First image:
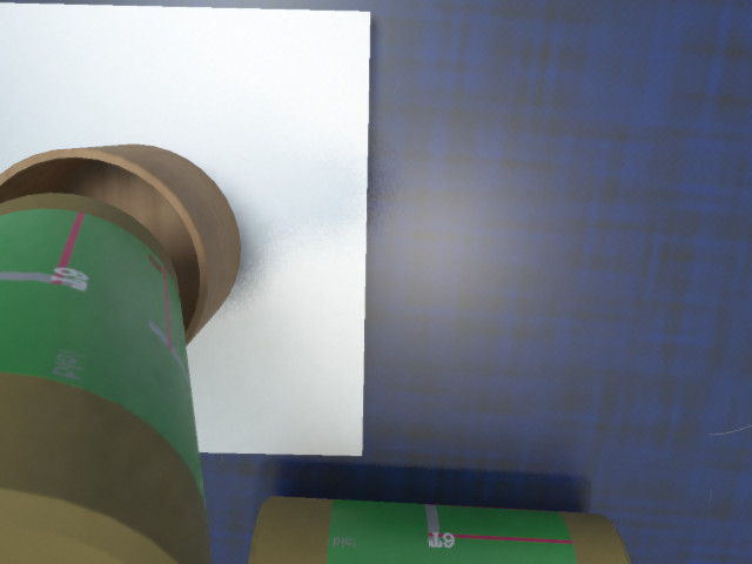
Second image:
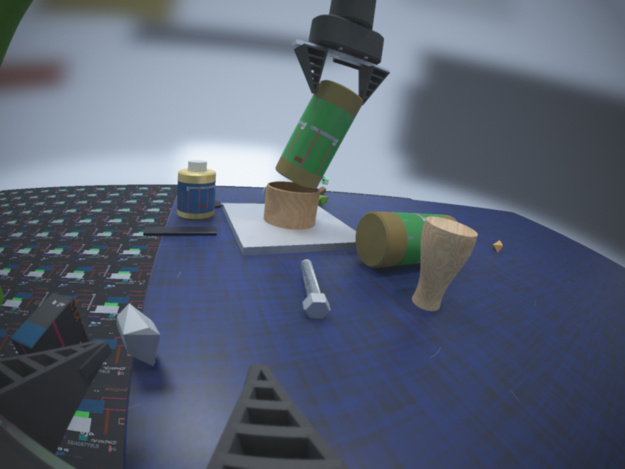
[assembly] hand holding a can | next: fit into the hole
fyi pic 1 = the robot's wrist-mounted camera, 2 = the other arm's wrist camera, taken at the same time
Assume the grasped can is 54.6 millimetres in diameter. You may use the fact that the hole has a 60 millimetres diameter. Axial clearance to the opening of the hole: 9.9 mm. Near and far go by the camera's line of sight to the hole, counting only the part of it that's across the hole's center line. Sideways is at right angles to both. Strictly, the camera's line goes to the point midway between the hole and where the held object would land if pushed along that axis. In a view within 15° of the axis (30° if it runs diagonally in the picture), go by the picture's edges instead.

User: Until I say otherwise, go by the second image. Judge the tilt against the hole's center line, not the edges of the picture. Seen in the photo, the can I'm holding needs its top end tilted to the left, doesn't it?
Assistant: Yes

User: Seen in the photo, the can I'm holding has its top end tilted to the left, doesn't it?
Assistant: No

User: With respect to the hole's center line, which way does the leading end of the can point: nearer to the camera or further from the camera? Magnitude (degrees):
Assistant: nearer, 1 deg

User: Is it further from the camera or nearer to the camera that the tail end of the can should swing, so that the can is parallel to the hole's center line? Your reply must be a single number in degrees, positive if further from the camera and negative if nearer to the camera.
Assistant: -1

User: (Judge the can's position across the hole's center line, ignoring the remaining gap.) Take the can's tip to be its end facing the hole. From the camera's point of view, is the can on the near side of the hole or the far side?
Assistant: The near side.

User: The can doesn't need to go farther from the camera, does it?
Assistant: Yes, it does.

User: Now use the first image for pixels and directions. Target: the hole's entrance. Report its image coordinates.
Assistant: (85, 273)

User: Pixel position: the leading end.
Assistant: (65, 299)

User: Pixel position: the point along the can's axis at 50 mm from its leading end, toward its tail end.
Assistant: (35, 396)

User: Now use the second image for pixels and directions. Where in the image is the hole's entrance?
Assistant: (293, 186)

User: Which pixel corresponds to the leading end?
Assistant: (295, 179)

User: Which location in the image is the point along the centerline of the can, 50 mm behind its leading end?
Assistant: (315, 141)

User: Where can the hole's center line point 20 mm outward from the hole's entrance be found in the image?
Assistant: (295, 170)

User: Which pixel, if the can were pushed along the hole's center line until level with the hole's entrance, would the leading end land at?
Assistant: (294, 187)

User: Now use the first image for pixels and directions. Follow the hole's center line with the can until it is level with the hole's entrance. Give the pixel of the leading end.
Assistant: (82, 289)
